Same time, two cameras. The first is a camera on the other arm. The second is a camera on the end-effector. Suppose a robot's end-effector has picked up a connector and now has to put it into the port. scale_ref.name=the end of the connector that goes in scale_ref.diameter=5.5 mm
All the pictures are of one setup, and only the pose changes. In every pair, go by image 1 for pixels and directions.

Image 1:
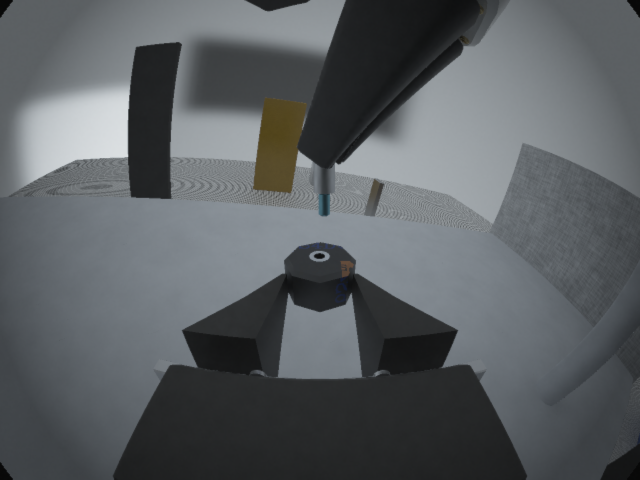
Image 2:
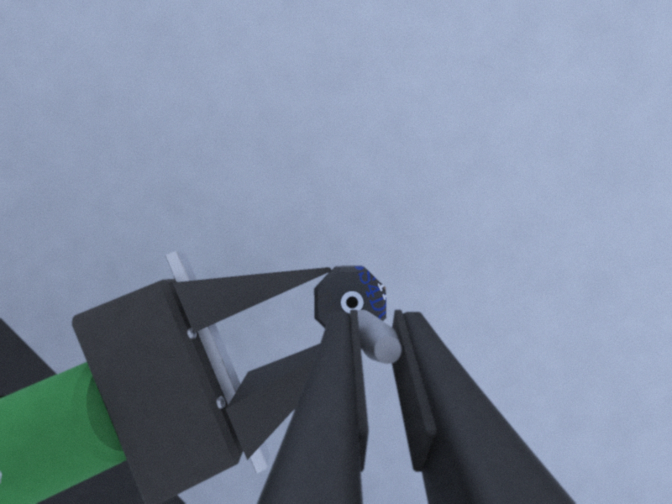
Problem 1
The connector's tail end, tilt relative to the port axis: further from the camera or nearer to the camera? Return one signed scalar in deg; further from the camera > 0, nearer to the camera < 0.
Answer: +8

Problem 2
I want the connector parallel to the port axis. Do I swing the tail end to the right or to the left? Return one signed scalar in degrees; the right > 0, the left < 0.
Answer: 0

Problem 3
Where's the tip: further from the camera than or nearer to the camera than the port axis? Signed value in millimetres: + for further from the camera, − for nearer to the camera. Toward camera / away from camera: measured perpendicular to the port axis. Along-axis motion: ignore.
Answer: -0.6

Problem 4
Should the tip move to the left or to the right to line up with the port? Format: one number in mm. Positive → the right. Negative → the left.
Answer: -2.3
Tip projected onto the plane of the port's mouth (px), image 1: (323, 256)
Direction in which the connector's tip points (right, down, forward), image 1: [0.01, 0.94, 0.35]

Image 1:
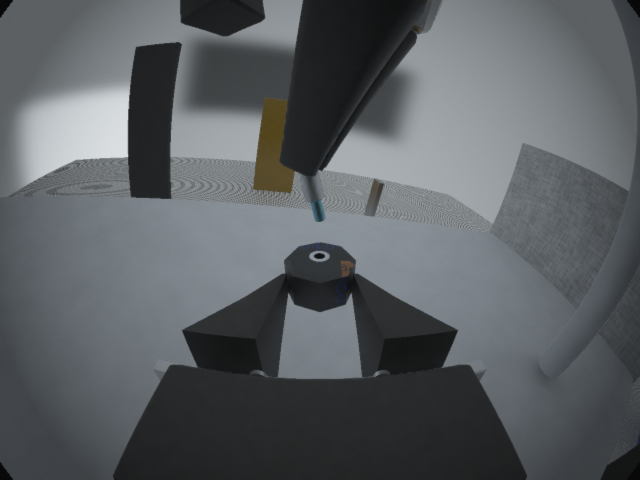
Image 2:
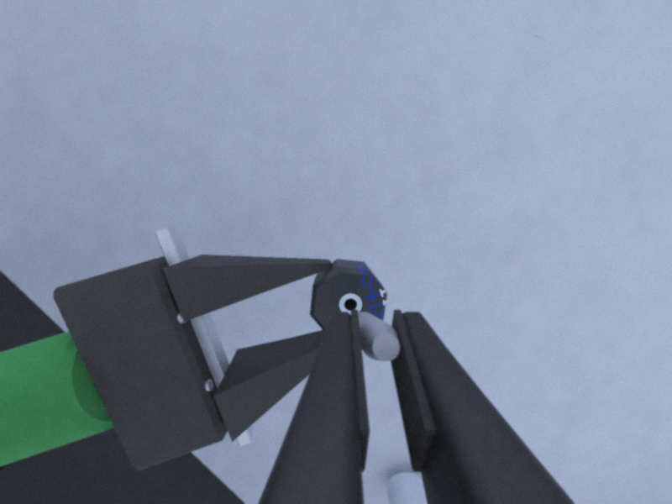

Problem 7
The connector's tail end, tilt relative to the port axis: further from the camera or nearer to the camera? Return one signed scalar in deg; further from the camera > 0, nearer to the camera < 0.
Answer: +8

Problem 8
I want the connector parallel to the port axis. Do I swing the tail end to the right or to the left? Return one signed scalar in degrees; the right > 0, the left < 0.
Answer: +14

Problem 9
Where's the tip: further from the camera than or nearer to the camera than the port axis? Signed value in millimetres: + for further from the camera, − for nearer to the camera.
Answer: +2.0

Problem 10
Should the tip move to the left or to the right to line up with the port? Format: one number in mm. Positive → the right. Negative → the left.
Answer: -0.6
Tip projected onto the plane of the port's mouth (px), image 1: (320, 254)
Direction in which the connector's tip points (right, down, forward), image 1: [0.24, 0.92, 0.32]
